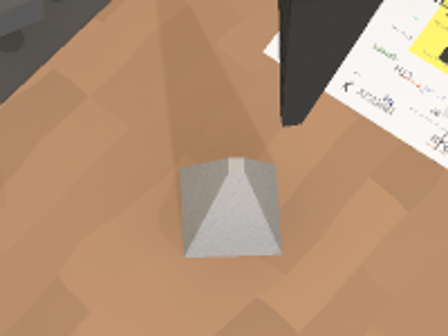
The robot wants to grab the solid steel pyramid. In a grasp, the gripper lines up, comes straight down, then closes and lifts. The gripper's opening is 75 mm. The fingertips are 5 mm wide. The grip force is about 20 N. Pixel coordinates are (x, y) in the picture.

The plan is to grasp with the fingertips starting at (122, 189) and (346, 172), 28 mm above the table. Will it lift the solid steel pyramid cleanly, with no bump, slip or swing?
Yes.
